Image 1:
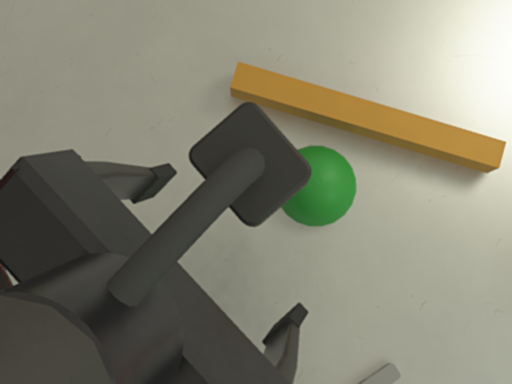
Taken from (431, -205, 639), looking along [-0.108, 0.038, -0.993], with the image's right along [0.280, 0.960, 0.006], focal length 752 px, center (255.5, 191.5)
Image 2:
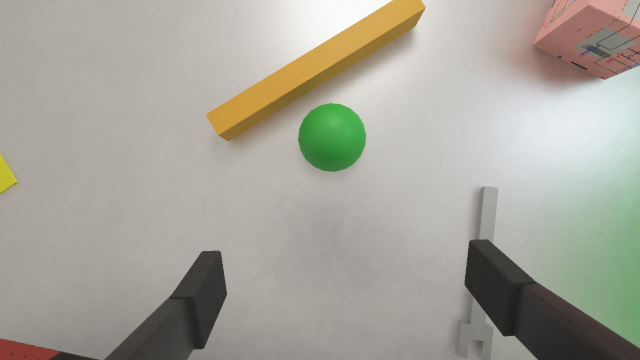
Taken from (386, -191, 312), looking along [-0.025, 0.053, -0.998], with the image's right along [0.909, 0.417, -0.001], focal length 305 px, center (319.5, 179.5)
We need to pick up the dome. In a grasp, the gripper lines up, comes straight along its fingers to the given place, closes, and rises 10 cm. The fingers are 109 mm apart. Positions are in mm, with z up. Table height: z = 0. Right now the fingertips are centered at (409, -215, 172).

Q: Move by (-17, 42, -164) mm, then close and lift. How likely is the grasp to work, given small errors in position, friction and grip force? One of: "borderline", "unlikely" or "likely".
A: unlikely

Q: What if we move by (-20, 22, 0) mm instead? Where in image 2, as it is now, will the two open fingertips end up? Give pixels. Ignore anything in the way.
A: (205, 209) and (444, 199)

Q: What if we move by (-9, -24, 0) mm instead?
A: (182, 313) and (426, 302)

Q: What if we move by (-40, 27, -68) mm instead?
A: (219, 187) and (379, 180)

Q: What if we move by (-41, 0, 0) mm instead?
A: (142, 234) and (382, 224)
